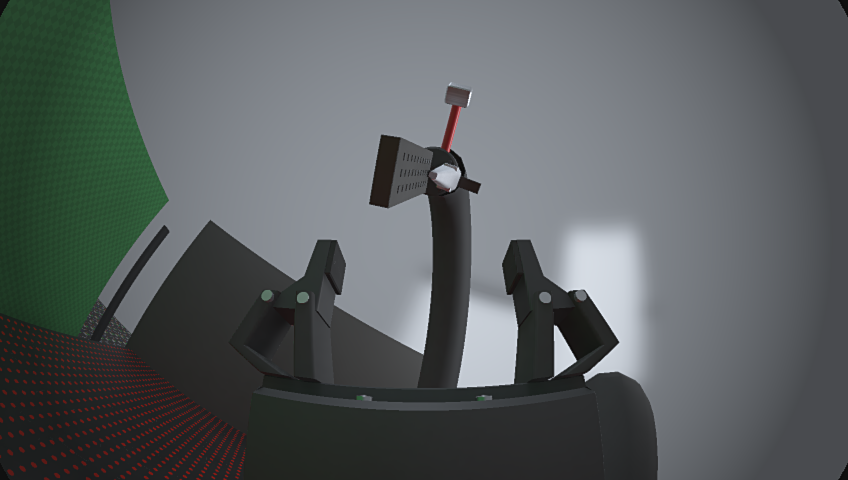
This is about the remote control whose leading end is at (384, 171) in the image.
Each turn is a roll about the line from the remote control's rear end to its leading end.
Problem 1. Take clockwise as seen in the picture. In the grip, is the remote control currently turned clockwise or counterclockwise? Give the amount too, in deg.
Counterclockwise, 8.5 deg
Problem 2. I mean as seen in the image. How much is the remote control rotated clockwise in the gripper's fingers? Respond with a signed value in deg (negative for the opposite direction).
-8.5
